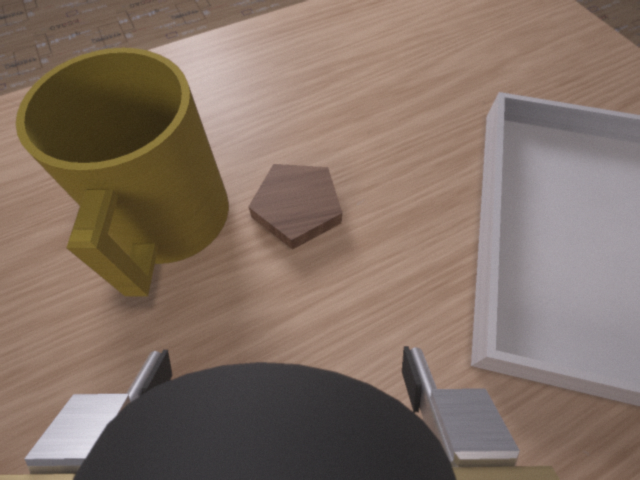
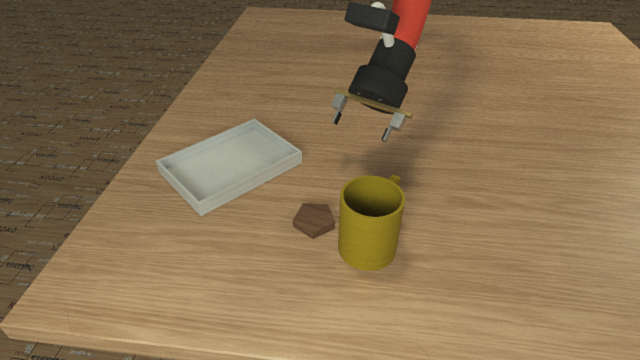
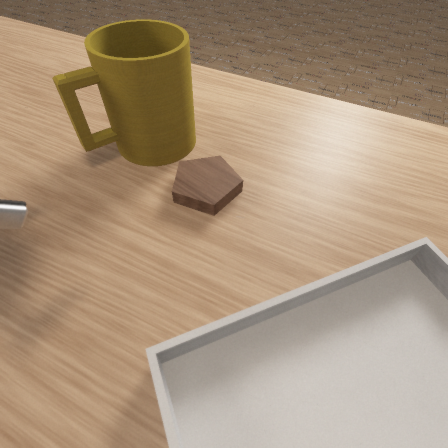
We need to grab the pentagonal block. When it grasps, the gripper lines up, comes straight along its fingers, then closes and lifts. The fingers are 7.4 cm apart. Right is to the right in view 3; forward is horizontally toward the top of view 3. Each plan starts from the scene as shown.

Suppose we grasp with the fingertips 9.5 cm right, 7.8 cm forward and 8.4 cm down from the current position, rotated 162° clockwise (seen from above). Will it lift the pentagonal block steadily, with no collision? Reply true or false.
false

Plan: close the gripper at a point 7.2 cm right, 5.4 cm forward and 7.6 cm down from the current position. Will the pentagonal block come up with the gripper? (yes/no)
no
